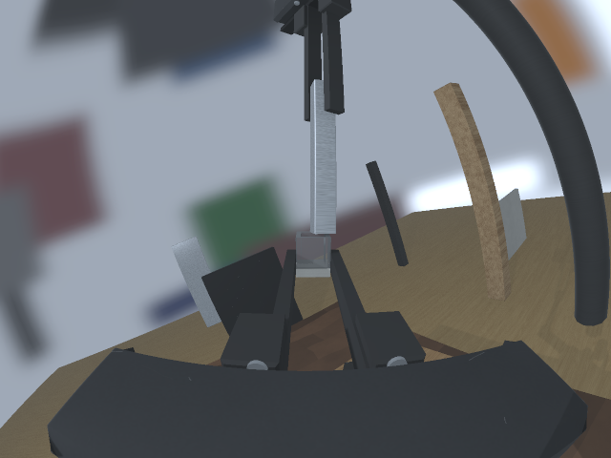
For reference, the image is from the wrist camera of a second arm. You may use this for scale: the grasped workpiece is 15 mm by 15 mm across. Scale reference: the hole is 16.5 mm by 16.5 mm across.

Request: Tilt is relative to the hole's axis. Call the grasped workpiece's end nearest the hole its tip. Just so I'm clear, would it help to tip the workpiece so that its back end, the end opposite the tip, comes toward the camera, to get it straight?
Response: Yes
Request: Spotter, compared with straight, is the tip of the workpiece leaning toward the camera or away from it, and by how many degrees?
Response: Toward the camera, 4.8°
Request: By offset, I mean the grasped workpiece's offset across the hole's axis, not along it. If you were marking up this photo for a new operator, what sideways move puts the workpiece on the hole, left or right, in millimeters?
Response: Left, 6.7 mm
